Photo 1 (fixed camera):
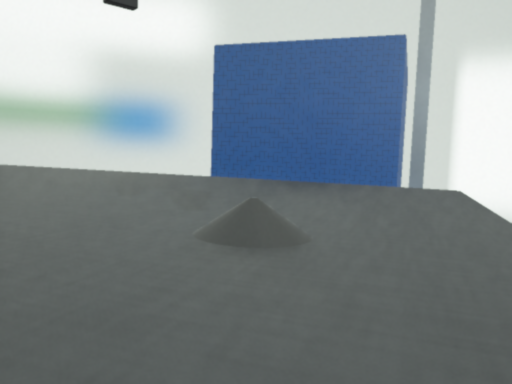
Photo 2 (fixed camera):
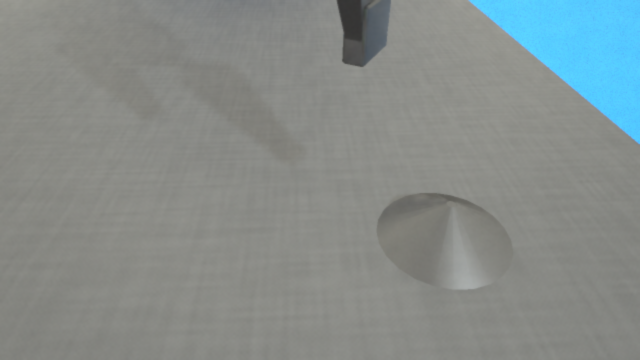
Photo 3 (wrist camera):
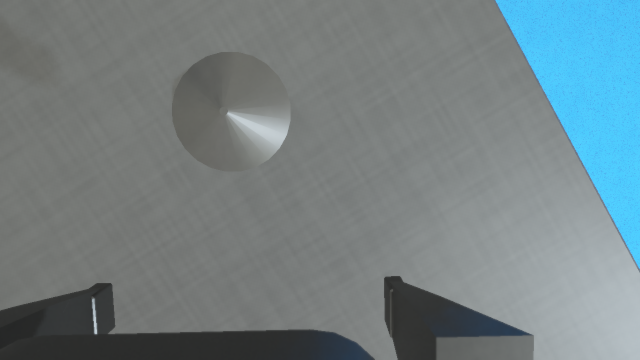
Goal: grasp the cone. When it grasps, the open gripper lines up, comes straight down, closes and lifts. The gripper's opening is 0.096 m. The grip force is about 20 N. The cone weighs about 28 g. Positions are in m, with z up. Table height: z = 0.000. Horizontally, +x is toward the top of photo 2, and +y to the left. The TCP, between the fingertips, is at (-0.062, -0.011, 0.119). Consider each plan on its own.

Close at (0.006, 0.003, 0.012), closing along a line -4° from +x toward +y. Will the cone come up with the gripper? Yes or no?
No

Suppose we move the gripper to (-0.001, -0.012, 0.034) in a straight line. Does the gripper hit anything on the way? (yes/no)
no
